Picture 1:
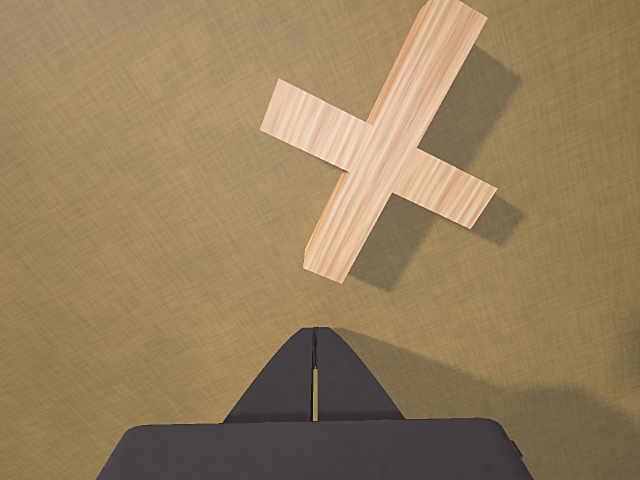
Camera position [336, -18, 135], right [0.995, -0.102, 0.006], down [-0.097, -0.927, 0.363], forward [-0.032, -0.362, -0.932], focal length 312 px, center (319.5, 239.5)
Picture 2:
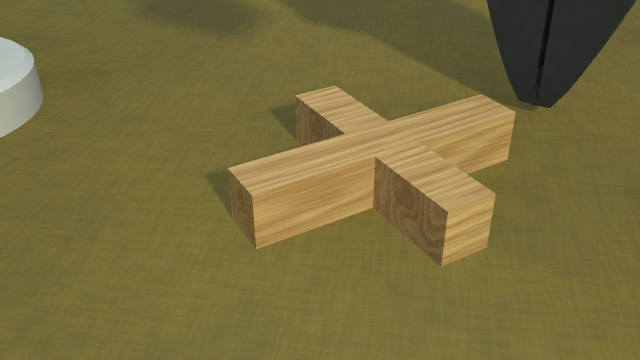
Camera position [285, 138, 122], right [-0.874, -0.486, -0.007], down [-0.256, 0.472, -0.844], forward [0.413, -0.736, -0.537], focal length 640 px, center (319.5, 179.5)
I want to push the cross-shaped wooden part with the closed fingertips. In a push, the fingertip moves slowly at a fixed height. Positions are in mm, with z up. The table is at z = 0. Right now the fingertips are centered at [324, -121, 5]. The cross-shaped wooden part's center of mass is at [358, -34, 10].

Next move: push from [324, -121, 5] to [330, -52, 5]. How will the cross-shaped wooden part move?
It slides, and turns clockwise by about 15° (seen from above).
